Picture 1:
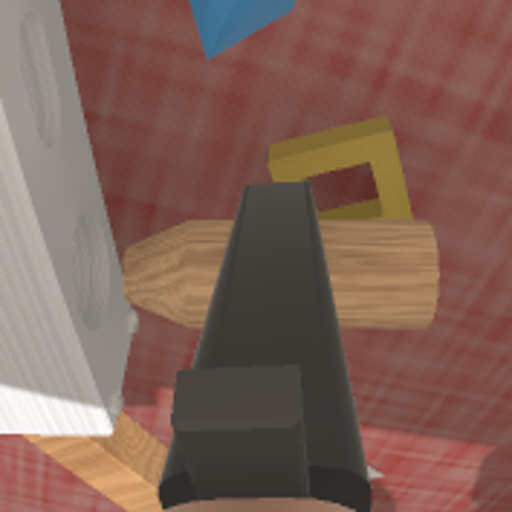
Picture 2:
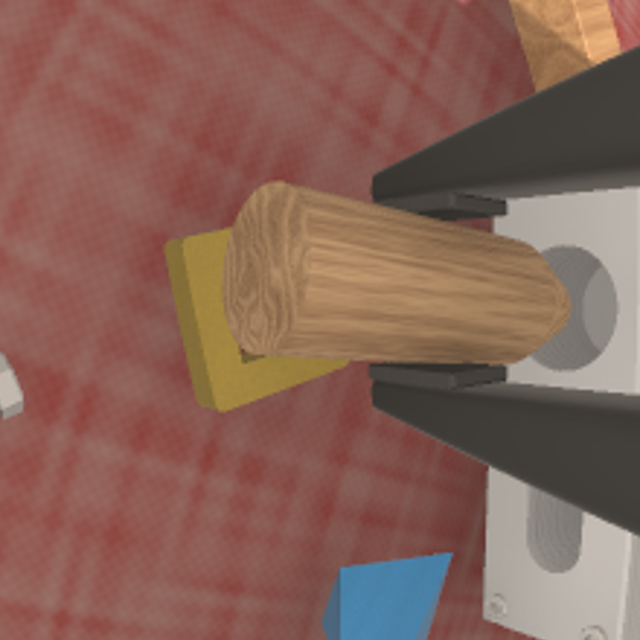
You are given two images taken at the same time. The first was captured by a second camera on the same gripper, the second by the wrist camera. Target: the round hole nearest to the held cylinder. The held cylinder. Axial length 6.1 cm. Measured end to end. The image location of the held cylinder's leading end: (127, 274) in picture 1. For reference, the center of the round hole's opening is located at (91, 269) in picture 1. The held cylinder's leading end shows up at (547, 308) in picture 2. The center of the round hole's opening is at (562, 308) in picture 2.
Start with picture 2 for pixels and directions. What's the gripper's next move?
Swing the held cylinder's rear end 4° toward the bottom of the picture, pivoting on its tip. Move the held cylinder 2 mm further from the camera. Then guide it straight in.
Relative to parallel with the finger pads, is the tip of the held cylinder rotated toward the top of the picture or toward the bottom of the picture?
down
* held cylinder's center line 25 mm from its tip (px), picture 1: (250, 274)
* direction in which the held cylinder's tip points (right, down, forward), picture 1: [-1.00, 0.00, -0.05]
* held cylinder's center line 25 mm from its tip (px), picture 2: (456, 295)
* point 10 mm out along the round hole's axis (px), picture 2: (533, 307)
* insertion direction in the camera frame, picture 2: [0.69, 0.03, 0.72]
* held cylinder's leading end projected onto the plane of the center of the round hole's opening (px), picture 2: (569, 308)
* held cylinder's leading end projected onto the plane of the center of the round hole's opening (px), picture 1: (90, 275)
